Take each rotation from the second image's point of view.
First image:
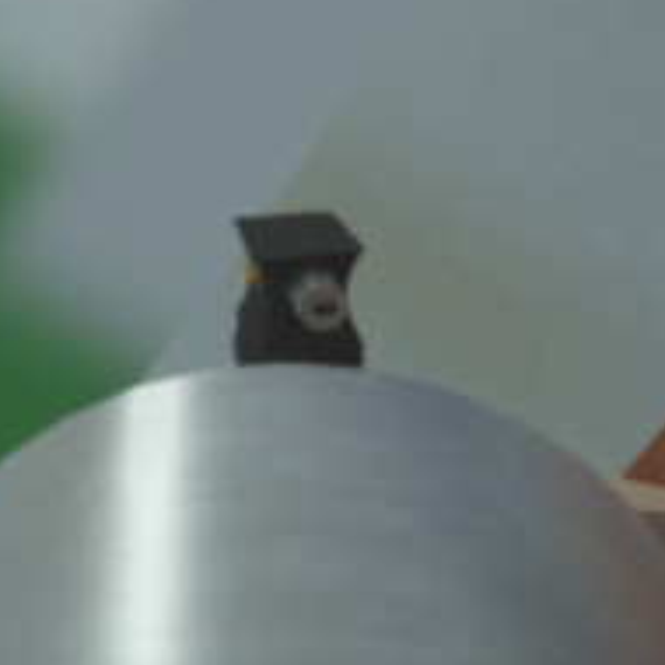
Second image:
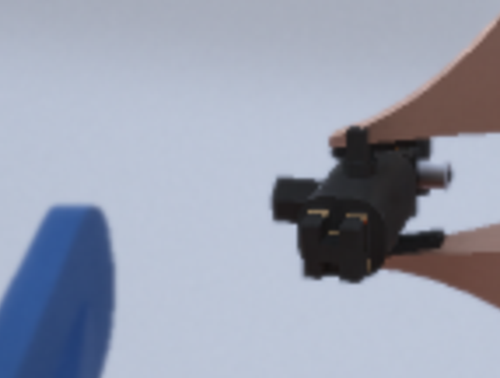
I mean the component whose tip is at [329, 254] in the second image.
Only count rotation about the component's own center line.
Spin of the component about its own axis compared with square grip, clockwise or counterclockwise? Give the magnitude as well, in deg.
clockwise, 13.5 degrees
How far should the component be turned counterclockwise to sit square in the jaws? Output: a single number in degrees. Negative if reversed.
13.5
